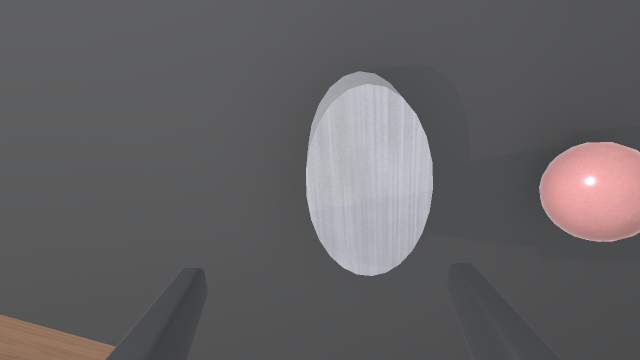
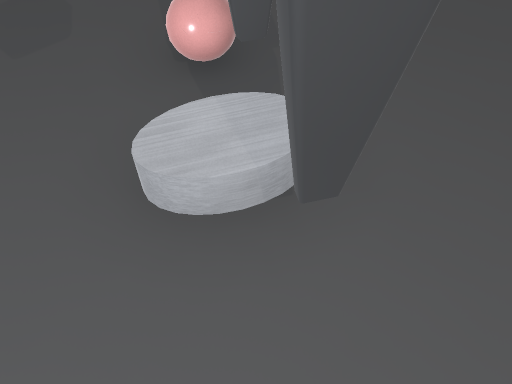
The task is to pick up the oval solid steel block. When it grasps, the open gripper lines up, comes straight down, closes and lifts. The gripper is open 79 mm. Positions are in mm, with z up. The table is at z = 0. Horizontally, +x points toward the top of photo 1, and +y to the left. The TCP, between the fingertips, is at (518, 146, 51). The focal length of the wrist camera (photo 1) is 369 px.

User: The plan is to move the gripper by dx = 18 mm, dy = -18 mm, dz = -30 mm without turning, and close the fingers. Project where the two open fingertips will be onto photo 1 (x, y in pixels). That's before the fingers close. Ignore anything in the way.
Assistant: (269, 190) and (477, 185)

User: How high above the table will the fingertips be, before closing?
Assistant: 21 mm

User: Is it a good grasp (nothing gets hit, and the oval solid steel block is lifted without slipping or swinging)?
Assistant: Yes.

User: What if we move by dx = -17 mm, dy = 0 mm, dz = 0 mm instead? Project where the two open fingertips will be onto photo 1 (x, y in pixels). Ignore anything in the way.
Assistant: (212, 319) and (440, 315)

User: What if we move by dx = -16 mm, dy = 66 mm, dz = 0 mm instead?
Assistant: (20, 315) and (248, 311)

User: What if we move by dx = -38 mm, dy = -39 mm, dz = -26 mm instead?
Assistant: (324, 309) and (507, 306)
